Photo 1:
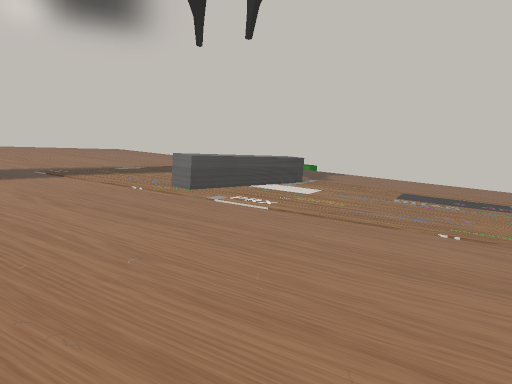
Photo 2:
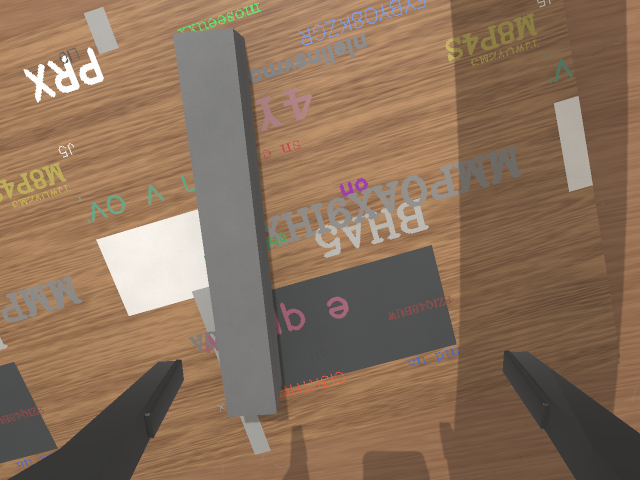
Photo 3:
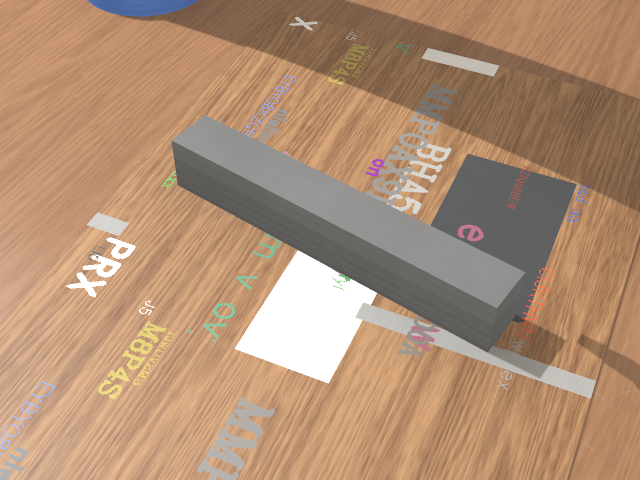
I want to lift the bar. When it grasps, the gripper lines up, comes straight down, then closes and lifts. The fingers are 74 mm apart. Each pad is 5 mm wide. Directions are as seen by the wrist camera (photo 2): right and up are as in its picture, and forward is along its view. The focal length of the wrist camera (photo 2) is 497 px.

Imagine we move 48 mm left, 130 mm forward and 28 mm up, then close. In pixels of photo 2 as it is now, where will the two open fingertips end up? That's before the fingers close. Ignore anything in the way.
[159, 243] and [308, 238]

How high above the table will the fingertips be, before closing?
21 mm

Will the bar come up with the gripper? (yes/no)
yes
